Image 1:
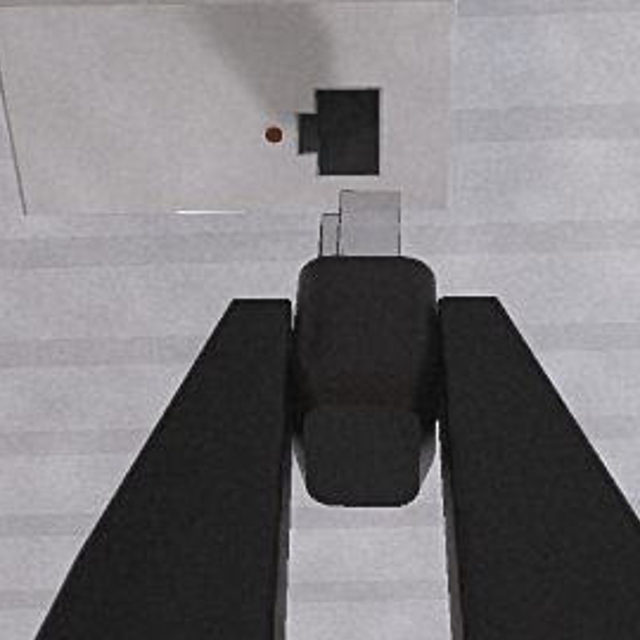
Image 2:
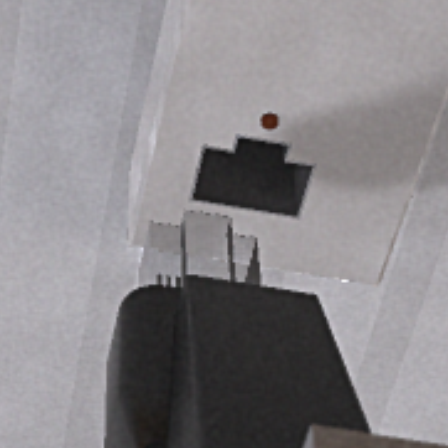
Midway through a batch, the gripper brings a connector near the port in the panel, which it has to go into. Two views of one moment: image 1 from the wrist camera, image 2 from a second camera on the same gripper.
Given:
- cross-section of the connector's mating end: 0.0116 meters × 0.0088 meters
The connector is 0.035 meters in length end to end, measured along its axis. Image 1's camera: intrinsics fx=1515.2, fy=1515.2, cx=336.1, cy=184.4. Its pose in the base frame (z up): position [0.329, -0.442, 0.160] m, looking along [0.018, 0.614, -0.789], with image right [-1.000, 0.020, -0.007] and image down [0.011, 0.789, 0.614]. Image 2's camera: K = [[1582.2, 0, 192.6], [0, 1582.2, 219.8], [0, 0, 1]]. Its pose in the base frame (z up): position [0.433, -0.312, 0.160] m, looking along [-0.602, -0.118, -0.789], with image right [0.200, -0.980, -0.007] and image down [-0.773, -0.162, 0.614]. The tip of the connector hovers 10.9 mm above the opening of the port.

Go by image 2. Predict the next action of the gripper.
Shift the connector 6 mm to the right and 1 mm nearer to the camera. Then guide it straight in.
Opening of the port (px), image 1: [348, 133]
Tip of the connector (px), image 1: [370, 230]
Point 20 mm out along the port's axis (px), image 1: [348, 243]
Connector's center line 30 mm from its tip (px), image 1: [363, 421]
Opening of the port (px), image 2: [251, 182]
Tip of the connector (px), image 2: [197, 252]
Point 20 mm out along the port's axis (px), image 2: [256, 299]
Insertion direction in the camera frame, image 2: [0.01, -0.61, 0.79]
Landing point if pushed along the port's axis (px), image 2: [197, 191]
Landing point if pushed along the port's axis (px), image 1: [369, 171]
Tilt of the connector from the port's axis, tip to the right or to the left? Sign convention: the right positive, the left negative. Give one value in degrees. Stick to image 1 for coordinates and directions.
2
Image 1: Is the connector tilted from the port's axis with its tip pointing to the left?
No
